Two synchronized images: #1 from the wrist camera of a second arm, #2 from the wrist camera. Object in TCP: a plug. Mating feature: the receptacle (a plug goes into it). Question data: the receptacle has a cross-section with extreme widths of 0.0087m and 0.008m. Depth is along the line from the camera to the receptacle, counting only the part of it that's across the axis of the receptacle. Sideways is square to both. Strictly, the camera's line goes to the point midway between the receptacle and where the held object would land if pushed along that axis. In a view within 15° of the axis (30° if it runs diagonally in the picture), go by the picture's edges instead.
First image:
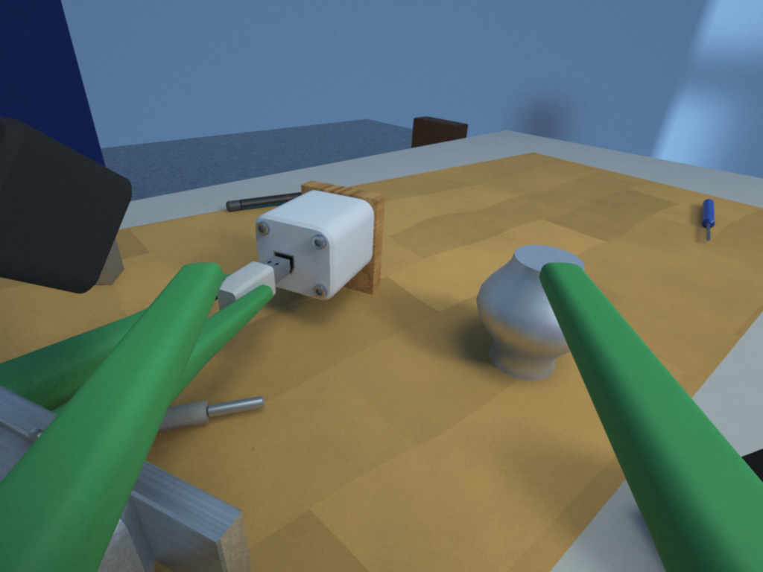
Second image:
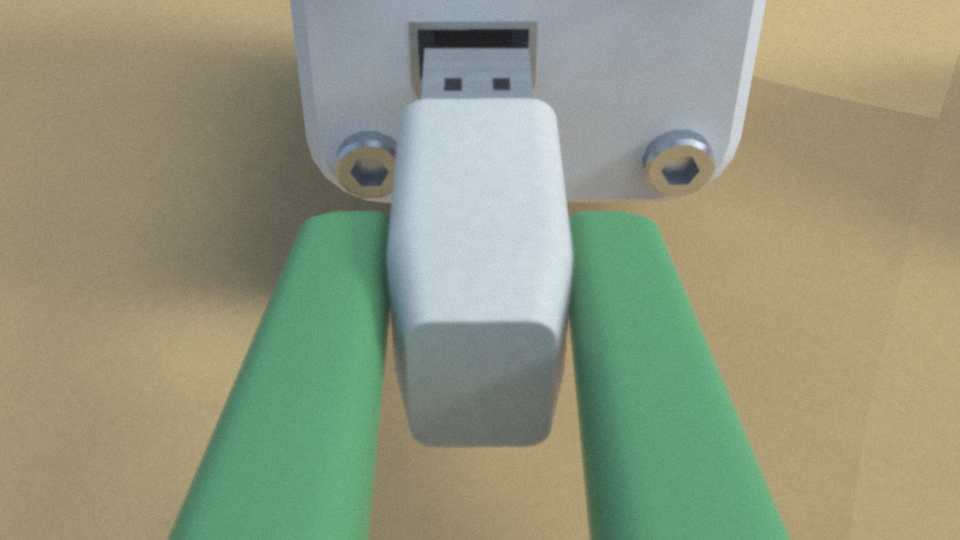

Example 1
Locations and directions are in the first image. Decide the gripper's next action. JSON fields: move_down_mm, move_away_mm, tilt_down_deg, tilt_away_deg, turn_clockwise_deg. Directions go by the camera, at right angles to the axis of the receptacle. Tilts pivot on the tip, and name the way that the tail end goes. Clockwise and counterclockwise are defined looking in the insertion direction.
{"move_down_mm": -0.3, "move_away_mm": 0.0, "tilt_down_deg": 0, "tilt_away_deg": 0, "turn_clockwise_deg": 0}
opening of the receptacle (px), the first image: (284, 263)
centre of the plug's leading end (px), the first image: (282, 265)
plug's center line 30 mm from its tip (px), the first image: (232, 299)
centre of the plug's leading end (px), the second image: (476, 88)
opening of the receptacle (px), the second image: (473, 74)
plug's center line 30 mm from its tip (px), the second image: (480, 353)
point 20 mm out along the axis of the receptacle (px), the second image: (474, 226)
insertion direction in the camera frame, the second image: [-0.01, -0.64, 0.77]
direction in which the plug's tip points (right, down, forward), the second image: [-0.01, -0.64, 0.77]
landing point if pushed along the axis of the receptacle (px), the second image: (476, 77)
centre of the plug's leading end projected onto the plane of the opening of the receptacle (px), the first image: (284, 263)
